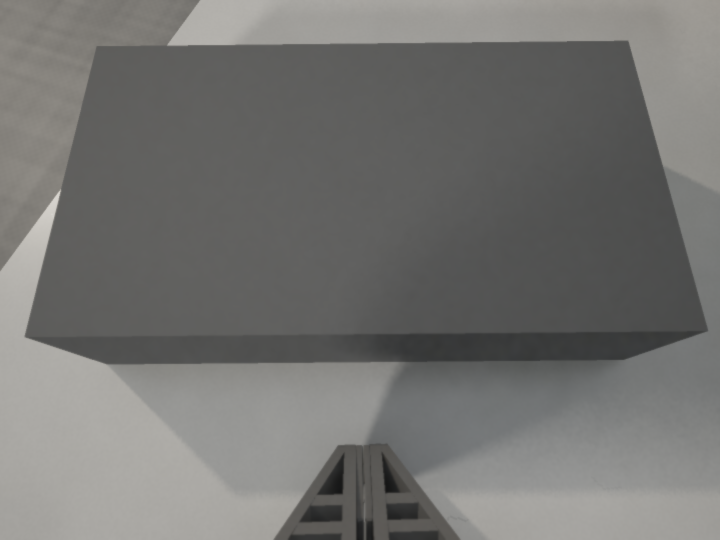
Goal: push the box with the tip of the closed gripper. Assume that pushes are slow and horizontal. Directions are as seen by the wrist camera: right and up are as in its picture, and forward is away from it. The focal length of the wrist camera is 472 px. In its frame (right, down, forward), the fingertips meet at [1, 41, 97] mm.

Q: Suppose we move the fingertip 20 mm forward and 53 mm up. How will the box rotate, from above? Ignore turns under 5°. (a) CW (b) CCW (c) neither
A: c

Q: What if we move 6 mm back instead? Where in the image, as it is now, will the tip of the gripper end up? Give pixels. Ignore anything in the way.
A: [363, 483]

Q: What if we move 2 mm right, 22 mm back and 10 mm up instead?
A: [378, 464]
